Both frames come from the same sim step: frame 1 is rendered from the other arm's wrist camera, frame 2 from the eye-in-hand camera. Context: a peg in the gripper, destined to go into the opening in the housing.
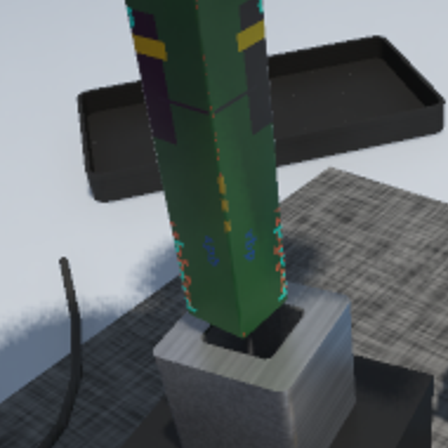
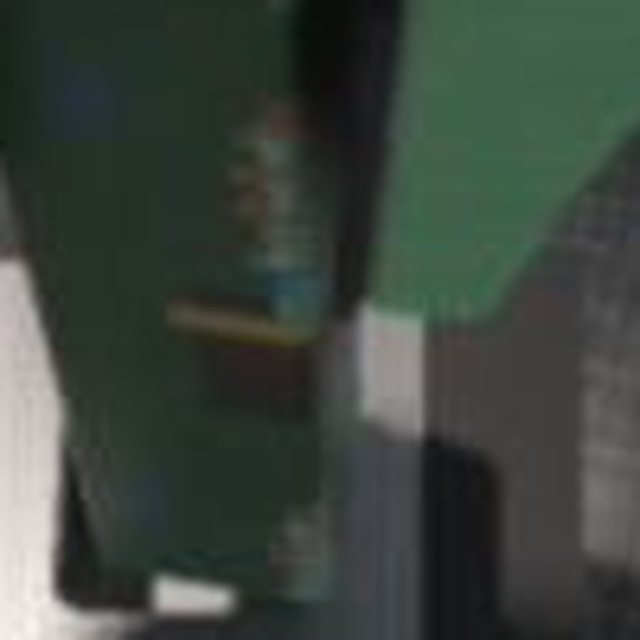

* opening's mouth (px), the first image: [253, 324]
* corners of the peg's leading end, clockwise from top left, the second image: [156, 371], [349, 405], [313, 595], [115, 560]

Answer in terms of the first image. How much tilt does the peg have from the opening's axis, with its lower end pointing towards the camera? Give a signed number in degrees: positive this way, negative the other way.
-1
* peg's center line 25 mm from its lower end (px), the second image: [216, 347]
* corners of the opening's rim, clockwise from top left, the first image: [238, 293], [305, 310], [269, 359], [199, 339]

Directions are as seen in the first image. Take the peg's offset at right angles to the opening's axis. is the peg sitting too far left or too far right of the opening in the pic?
too far left
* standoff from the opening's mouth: 2.7 mm
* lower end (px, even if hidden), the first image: [238, 309]
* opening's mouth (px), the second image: [185, 489]
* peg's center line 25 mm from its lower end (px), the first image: [221, 190]
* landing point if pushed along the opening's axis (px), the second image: [233, 495]
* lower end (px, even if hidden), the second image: [233, 482]

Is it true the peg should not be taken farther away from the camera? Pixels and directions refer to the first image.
Yes

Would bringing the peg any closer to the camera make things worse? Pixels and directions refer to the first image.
No
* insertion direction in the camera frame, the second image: [-0.04, 0.41, 0.91]

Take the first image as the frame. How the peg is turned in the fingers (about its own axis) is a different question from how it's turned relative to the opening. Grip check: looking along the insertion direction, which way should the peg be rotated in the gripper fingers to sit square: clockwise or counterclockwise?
Counterclockwise

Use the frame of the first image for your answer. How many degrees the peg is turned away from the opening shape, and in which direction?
9° clockwise

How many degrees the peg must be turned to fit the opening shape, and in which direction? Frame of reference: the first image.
9° counterclockwise
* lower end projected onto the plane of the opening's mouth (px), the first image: [240, 320]
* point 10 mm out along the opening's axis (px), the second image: [183, 439]
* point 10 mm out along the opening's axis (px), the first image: [245, 281]
